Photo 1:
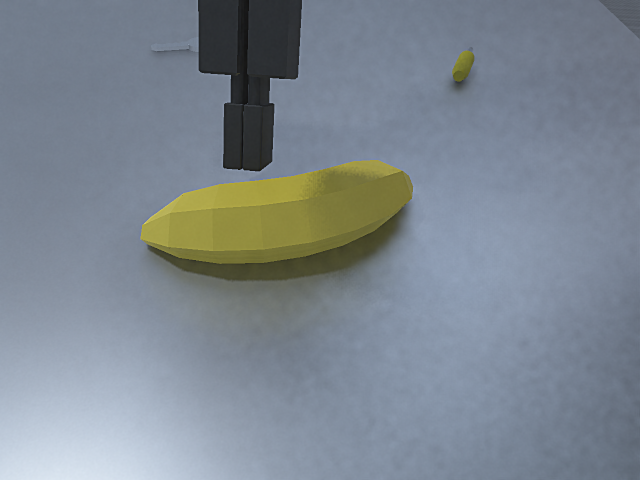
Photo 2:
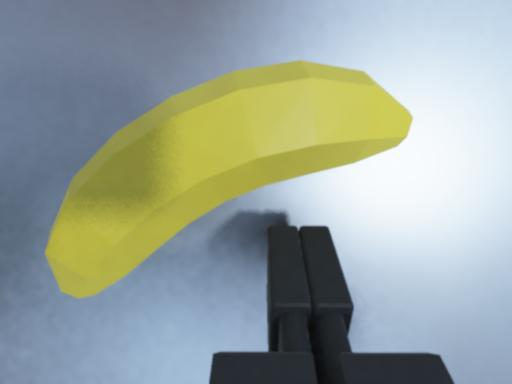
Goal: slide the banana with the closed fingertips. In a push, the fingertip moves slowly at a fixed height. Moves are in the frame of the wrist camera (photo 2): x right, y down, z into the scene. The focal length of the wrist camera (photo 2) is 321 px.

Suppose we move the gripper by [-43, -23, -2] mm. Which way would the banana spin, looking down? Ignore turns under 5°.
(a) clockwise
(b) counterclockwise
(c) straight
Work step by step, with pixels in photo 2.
The push goes from [295, 263] to [137, 178].
In photo 2, it goes mostly left.
The center of mass is at [206, 164].
The push's line passes below the center of mass.
Pushing left, below the center of mass, turns it clockwise.
Answer: a

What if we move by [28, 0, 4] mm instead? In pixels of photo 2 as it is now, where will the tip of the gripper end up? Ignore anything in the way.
[391, 260]

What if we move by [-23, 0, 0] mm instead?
[213, 263]

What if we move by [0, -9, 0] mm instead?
[295, 232]
